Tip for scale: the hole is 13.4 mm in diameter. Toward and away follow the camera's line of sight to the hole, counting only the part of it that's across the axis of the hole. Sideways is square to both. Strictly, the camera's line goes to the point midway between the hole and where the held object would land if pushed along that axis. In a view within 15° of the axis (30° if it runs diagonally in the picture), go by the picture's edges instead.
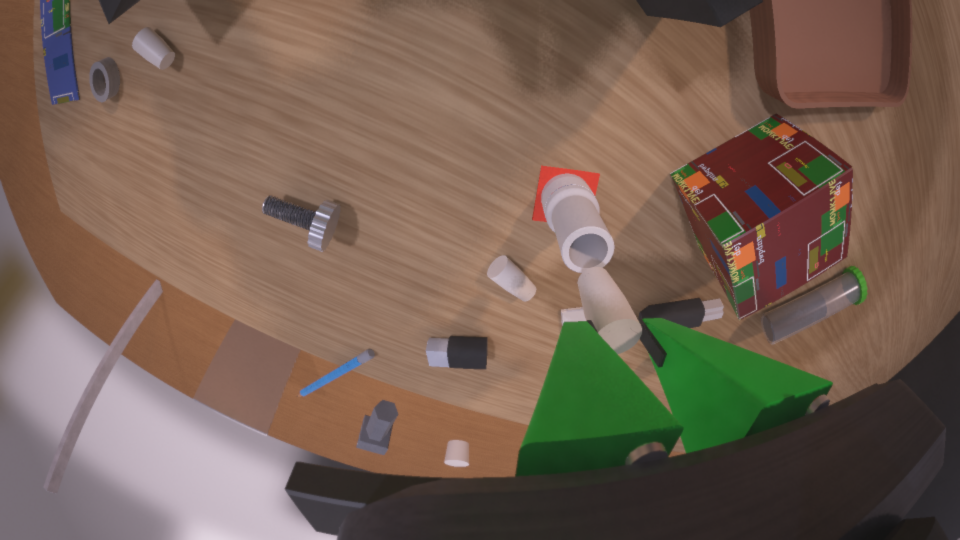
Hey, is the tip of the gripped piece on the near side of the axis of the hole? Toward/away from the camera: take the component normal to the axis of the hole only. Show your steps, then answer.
Tip at (593, 280), hole at (588, 251)
Gap along the axis ≈ 11.0 mm
Pushed straight in, it lands at (586, 260)
Its miss has a component of 7.8 px to the far side
Scale that way ≈ 2.48 px/mm
Offset = 7.8 / 2.48 = 3.1 mm
Answer: No
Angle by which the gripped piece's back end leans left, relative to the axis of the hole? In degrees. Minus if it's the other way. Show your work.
Tip at (593, 280)
20 mm back along its center line: (613, 325)
If it were straight, that would be at (608, 325)
The difference has a component of 4.2 px right
At about 3.72 px/mm, that's 4.2 / 3.72 = 1.1 mm
Its back end leans asin(1.1 / 20) = 3° that way, so its tip points left
Answer: -3
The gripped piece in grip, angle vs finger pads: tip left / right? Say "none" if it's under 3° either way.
none
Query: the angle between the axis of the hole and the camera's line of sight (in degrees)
34
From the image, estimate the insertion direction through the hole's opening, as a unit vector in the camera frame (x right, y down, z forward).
[0.06, -0.58, 0.82]
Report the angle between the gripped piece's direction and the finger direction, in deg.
12
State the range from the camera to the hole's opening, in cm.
11.6 cm
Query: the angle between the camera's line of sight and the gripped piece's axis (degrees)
41
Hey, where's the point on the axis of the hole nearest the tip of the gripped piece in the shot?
(595, 270)
